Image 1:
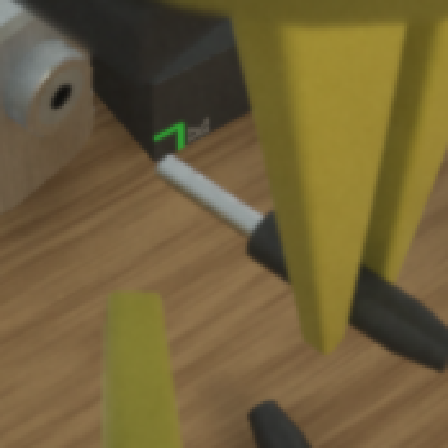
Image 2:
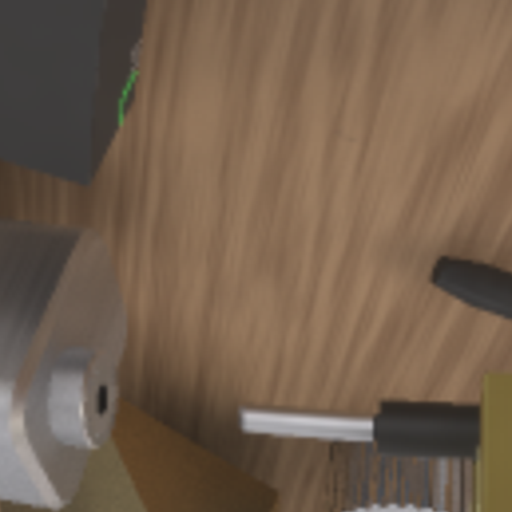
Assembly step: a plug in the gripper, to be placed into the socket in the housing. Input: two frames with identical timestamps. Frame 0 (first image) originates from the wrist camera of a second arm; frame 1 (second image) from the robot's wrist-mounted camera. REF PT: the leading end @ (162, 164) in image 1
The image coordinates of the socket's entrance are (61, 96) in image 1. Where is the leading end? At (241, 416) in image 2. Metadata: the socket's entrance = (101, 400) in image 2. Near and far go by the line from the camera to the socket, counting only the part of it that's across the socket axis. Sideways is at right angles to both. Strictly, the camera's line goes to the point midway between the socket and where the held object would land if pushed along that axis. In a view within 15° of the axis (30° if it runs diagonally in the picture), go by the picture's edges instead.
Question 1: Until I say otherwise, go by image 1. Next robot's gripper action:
It's lined up and straight, so slide it straight in.
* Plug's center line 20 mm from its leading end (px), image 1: (274, 240)
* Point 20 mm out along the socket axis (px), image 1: (163, 166)
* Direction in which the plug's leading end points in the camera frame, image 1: [-0.73, -0.43, 0.53]
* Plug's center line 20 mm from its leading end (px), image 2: (394, 428)
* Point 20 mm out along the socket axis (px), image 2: (244, 417)
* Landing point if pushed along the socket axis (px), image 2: (101, 399)
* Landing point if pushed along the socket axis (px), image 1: (61, 96)
